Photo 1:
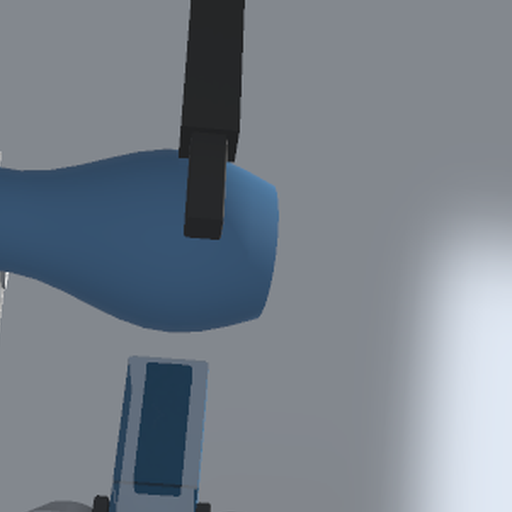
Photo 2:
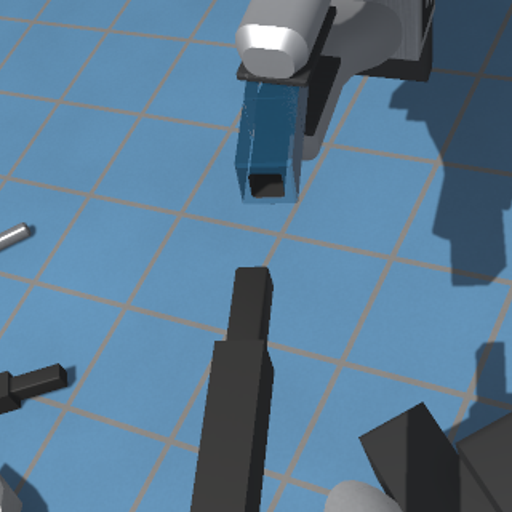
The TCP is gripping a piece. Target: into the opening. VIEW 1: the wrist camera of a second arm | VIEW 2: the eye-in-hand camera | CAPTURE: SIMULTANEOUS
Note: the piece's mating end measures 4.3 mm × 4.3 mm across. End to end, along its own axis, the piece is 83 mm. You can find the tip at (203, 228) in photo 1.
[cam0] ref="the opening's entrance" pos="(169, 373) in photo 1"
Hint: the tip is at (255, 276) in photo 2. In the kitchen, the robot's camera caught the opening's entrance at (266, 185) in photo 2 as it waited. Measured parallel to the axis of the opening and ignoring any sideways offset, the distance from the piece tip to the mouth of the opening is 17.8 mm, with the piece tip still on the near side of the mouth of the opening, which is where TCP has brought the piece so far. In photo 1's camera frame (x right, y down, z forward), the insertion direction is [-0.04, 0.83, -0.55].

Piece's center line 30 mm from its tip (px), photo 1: (215, 34)
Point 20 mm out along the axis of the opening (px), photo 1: (186, 213)
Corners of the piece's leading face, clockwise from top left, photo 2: (235, 267), (268, 265), (274, 286), (242, 287)
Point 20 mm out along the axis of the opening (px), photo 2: (253, 300)
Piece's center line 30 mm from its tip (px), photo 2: (228, 490)
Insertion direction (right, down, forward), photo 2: [0.07, -0.85, 0.53]
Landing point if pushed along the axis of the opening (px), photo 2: (266, 175)
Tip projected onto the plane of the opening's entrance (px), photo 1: (189, 373)
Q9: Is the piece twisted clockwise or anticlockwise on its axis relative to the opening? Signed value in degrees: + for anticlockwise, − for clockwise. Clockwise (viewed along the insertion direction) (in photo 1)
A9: 3
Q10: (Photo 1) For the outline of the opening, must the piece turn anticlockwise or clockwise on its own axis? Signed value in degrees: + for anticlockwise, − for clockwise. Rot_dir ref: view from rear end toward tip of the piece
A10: -3
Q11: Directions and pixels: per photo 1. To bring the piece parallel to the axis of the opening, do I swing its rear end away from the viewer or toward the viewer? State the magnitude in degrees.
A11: Toward, 1°
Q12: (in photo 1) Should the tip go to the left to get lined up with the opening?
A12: Yes
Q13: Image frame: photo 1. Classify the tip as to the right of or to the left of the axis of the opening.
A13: Right
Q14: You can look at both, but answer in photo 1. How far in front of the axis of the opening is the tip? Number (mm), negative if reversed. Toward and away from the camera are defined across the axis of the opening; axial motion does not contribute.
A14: 0
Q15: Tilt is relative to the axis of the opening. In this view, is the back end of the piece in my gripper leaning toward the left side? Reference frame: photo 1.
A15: Yes
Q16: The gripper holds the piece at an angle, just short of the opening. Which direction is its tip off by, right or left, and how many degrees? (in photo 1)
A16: Right, 2 degrees
